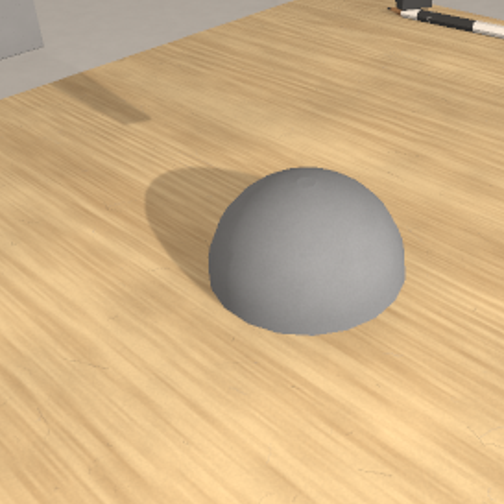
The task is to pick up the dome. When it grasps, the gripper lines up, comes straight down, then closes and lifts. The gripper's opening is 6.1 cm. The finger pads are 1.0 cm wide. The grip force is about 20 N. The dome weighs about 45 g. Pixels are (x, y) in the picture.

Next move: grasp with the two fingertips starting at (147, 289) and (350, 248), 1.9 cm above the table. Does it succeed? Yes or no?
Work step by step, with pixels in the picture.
Way in: a finger hits the dome at (347, 214).
Answer: No
